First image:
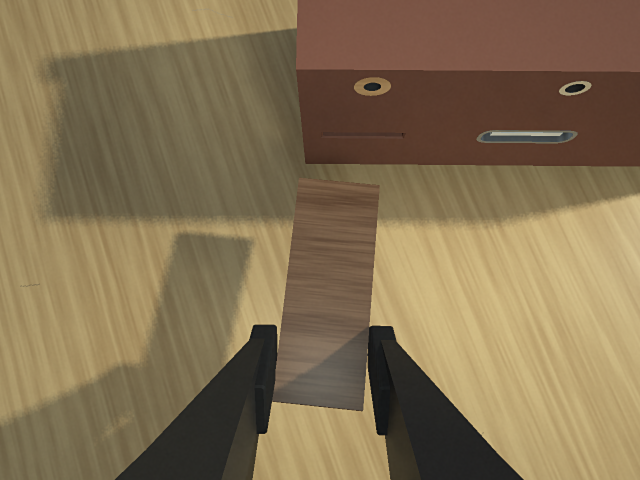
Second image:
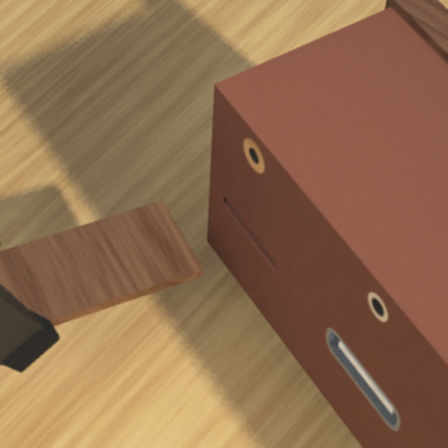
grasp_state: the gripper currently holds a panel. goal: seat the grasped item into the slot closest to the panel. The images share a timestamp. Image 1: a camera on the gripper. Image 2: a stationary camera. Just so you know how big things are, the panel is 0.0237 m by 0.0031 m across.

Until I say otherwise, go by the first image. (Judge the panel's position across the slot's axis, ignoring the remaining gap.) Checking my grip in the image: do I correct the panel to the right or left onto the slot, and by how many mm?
Right, 7.0 mm

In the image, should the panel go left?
No

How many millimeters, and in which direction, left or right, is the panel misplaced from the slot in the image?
7.0 mm, left

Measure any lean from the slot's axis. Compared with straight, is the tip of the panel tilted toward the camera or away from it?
The tip is tilted 4.7° away from the camera.

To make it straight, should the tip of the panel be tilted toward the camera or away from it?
The tip should be tilted 4.7° toward the camera.

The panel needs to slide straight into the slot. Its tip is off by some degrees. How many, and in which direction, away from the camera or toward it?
4.7 degrees, away from the camera.

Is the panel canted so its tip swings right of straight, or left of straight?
Right
